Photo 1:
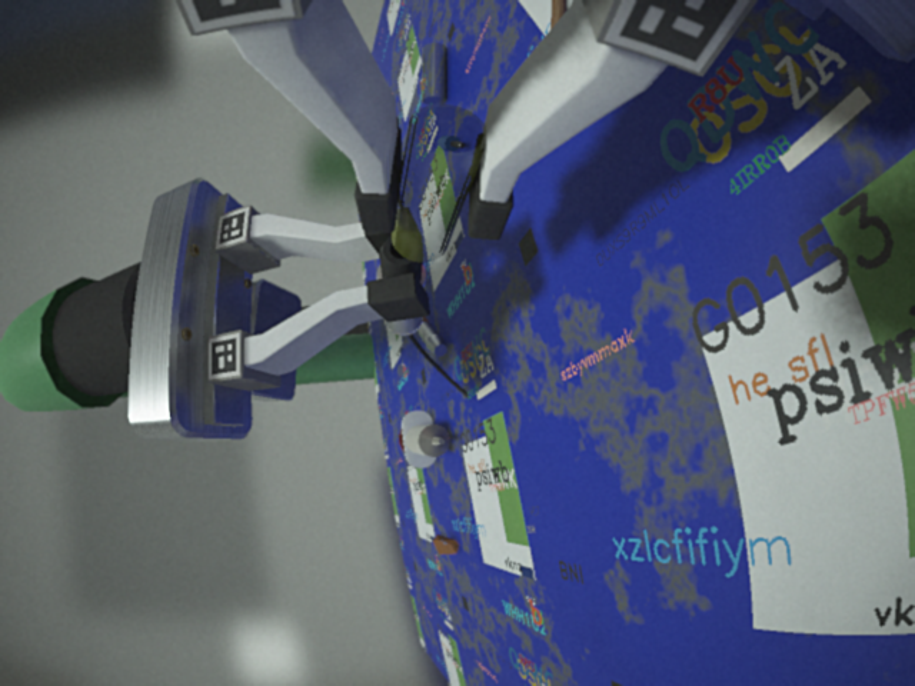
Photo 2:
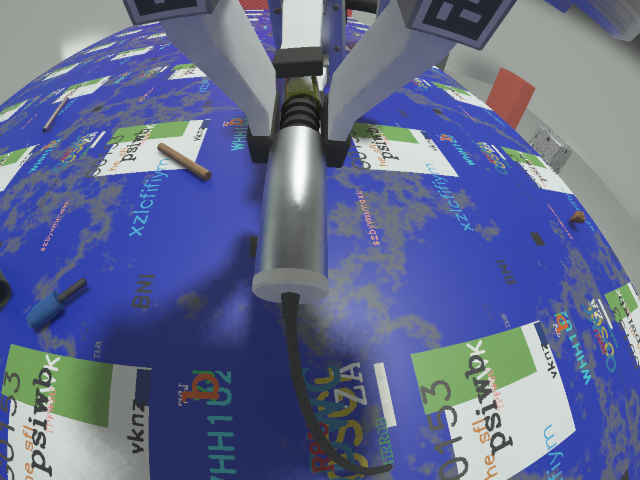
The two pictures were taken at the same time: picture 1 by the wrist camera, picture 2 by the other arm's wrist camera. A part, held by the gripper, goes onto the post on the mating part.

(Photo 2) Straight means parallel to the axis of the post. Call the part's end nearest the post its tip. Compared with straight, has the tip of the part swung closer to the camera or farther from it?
closer

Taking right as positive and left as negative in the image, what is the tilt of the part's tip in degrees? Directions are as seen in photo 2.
4°

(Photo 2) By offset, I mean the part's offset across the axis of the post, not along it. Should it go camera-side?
Yes.

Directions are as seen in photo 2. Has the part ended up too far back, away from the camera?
Yes
